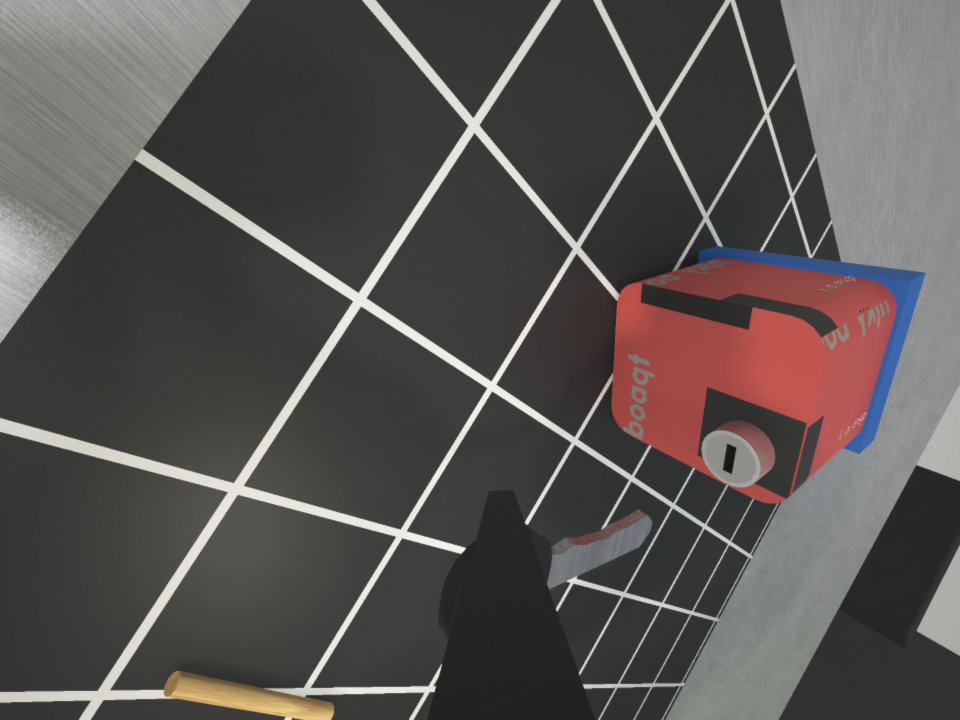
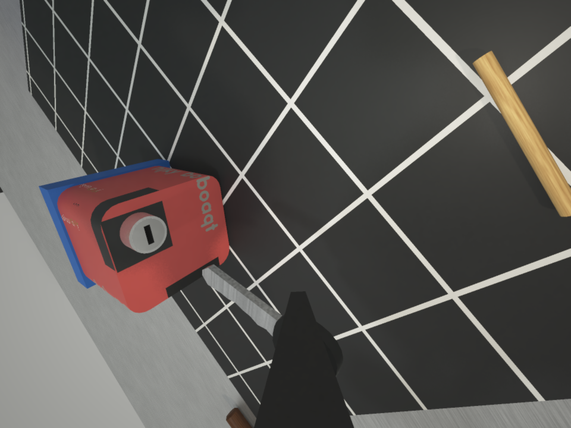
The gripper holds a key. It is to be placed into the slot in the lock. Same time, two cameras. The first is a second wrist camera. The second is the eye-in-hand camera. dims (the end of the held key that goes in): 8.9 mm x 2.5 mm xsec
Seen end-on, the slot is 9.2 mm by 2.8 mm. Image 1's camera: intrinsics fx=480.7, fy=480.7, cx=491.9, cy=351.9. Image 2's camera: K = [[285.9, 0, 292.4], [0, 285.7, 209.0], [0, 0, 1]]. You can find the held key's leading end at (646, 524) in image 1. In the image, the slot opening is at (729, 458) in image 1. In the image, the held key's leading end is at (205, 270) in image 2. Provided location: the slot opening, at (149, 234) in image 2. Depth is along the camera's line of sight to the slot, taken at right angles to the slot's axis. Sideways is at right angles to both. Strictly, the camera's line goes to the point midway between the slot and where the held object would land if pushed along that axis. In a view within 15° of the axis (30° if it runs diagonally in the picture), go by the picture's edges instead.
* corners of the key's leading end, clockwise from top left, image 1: (643, 516), (652, 522), (649, 532), (640, 526)
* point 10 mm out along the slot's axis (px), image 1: (710, 472)
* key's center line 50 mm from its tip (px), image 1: (475, 597)
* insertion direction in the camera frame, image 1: [0.80, -0.27, 0.54]
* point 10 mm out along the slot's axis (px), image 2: (161, 240)
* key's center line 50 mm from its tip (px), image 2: (319, 359)
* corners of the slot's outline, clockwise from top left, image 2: (143, 226), (149, 224), (154, 242), (148, 245)
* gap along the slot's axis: 42 mm
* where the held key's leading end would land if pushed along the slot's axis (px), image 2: (144, 241)
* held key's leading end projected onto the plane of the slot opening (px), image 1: (739, 455)
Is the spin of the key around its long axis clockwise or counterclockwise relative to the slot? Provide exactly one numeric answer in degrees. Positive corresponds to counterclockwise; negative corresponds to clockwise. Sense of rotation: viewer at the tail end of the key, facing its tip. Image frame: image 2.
0
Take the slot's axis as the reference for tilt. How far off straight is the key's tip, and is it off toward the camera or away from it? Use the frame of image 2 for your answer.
11°, toward the camera
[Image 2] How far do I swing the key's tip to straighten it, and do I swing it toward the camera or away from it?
11°, away from the camera
